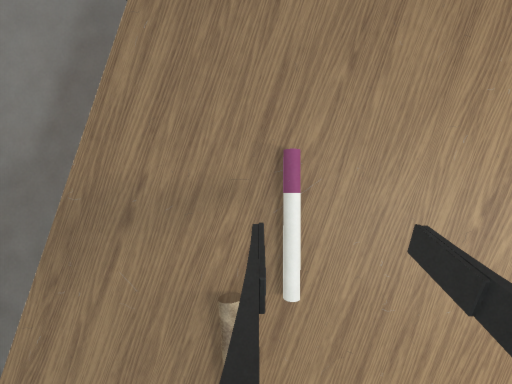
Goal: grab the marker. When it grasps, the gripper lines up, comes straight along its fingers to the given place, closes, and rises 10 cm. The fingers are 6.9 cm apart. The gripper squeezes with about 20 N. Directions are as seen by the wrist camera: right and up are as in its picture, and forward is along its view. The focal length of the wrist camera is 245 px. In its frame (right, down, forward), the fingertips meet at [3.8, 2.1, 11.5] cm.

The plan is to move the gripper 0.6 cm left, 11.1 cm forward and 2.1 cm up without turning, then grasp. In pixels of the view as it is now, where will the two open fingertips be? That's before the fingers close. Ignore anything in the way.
[253, 191] and [328, 192]

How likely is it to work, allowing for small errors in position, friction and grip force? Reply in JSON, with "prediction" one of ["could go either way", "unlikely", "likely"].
{"prediction": "could go either way"}

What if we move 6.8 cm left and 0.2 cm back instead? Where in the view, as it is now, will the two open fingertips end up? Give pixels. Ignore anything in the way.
[116, 237] and [266, 239]

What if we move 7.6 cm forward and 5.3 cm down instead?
[260, 286] and [349, 287]
